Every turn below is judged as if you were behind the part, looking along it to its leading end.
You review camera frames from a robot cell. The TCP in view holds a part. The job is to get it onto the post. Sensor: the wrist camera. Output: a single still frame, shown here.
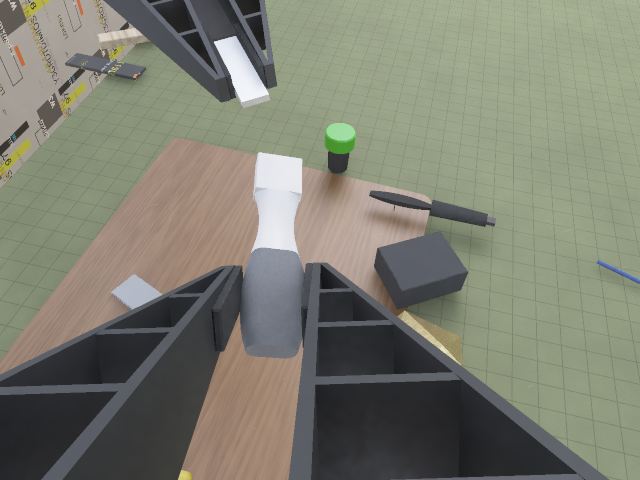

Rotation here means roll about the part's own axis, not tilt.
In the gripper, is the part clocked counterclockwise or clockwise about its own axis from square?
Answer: Clockwise
